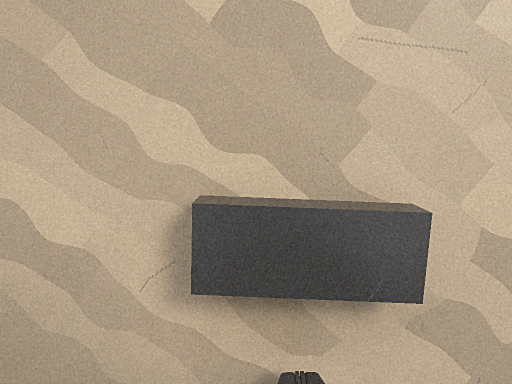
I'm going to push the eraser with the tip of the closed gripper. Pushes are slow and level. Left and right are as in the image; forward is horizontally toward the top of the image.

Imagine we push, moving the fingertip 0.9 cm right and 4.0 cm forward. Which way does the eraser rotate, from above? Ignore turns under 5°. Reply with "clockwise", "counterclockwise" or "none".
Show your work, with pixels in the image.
The push goes from (299, 377) to (335, 236).
In the image, it goes mostly up.
The center of mass is at (306, 247).
The push's line passes right of the center of mass.
Pushing up, right of the center of mass, turns it counterclockwise.
Answer: counterclockwise
